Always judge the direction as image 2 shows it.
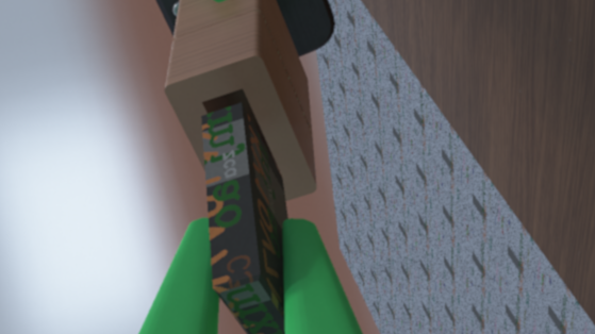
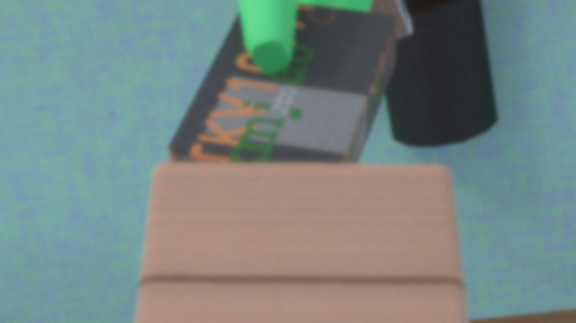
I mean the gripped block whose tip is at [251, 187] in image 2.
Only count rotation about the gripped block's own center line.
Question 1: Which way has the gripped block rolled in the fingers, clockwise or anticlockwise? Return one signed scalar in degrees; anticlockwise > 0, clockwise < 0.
-21

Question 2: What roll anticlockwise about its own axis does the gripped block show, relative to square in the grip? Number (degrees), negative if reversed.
-21

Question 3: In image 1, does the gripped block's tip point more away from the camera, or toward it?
Away
